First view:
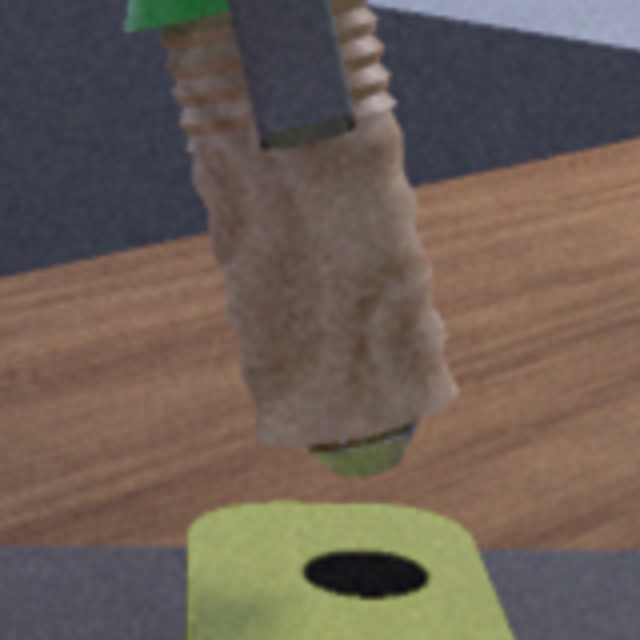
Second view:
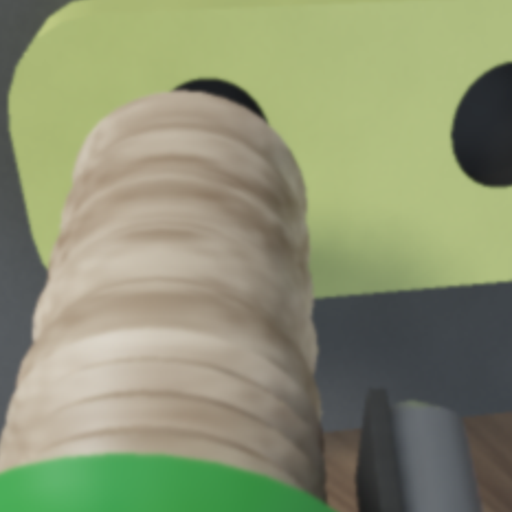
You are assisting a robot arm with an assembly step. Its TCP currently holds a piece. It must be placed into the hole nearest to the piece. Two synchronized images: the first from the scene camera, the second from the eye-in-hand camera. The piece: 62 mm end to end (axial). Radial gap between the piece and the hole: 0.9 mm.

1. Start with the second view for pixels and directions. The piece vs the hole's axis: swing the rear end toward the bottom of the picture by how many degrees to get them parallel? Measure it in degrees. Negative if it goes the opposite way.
-15

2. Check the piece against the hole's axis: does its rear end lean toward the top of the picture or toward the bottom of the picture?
Down

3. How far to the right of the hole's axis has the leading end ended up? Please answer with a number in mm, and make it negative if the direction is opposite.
-2.5

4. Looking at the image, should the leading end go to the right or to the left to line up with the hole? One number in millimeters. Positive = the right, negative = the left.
+2.5

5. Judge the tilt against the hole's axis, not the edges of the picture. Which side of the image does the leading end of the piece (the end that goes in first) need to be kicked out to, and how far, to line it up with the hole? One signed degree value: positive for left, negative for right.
7°

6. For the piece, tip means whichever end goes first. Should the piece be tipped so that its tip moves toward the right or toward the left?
Its tip should move toward the left.
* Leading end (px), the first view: [369, 469]
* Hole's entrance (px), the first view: [365, 573]
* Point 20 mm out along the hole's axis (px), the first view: [375, 400]
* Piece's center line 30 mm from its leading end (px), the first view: [307, 200]
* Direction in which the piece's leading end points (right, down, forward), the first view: [0.22, 0.95, 0.22]
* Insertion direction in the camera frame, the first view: [-0.05, 0.94, 0.33]
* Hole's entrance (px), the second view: [210, 146]
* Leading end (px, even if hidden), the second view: [194, 174]
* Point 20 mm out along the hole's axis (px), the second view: [227, 198]
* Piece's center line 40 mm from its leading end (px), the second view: [166, 472]
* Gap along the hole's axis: 11.3 mm
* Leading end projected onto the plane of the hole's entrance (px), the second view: [188, 146]
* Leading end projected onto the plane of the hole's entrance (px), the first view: [364, 564]

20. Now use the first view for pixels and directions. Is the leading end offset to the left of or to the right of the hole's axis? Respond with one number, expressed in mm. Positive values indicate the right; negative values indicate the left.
-0.2
